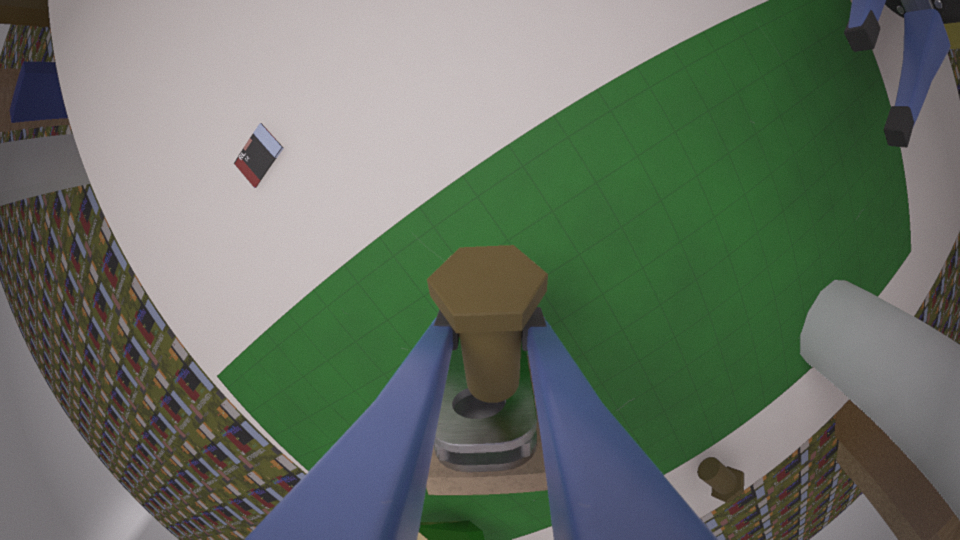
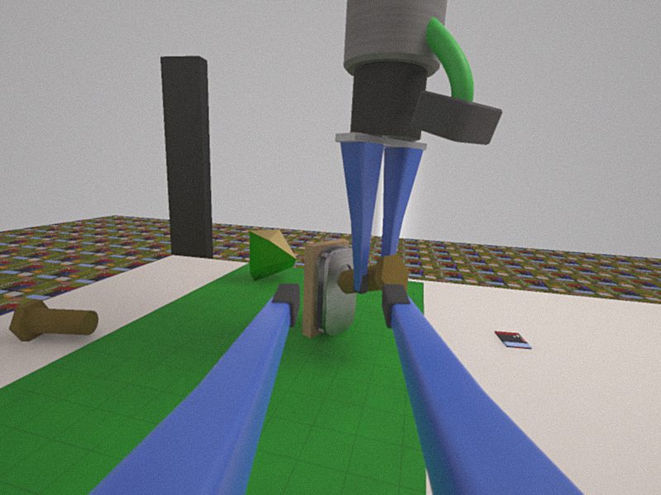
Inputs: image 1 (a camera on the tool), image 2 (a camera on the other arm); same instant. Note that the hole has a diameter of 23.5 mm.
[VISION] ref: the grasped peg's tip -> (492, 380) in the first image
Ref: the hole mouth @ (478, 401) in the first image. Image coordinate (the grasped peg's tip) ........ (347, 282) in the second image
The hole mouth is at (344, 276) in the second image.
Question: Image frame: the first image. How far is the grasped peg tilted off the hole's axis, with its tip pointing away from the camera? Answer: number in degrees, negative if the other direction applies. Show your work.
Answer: If it were straight, the grasped peg would be seen about 55° from end-on
It's seen about 34° from end-on
Its back end leans 55 - 34 = 21° toward the camera, so its tip points away from the camera
=> 21
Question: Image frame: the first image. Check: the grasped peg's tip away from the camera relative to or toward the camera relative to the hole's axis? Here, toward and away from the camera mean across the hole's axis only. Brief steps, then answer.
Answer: The first image: tip at (492, 380), hole at (478, 401)
The second image: tip at (347, 282), hole at (344, 276)
Let g be the gap along the axis, d the offset away from the first image's camera, and s the offset to the right in the first image
s ≈ 7.0 mm
In the first image it looks 8.2 mm out along the axis: 0.78 g + 0.62 d - 0.02 s = 8.2
In the second image it looks 4.7 mm across the axis (down is positive): 0.89 d + 0.45 s = 4.7
Solving: g = 9.3 mm, d = 1.7 mm
=> away
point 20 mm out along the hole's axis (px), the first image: (473, 363)
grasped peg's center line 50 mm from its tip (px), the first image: (488, 293)
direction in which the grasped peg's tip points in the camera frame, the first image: [0.06, 0.78, 0.62]
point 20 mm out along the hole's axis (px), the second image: (360, 281)
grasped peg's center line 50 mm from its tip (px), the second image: (388, 275)
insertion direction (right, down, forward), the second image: [-0.72, -0.18, 0.67]
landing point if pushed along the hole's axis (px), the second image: (339, 279)
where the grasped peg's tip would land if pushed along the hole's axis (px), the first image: (494, 397)
